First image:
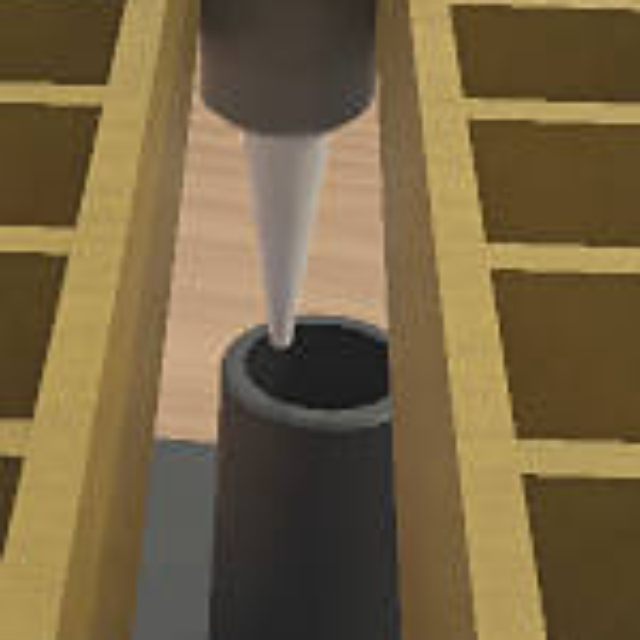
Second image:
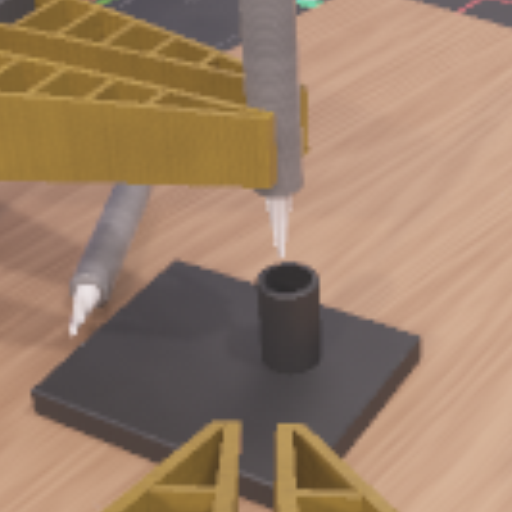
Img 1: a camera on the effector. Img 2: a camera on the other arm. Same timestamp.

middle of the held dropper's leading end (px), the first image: [280, 342]
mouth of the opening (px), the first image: [323, 365]
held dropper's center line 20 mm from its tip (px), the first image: [287, 75]
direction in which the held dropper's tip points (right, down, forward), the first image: [-0.02, 0.95, 0.30]
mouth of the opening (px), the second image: [287, 278]
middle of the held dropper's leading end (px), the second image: [281, 255]
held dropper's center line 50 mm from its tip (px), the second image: [270, 55]
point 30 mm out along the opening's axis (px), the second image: [281, 165]
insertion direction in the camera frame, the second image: [0.06, 0.75, 0.66]
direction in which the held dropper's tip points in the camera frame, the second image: [0.06, 0.77, 0.63]
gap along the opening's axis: 0.35 cm
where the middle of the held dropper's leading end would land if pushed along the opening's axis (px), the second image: [282, 268]
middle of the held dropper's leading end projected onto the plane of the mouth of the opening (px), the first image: [278, 387]
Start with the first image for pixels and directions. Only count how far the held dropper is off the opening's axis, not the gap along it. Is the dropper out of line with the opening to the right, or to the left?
left
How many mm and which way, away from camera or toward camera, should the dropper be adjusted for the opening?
3.2 mm away from the camera.
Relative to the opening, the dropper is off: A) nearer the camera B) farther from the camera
A
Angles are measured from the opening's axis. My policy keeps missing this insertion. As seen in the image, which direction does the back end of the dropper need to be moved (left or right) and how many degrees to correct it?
Right, 1.6 degrees
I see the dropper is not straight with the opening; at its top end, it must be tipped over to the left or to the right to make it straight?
It must be tipped to the right.
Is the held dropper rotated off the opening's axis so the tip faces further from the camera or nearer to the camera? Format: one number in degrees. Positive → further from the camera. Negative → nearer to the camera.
0.8
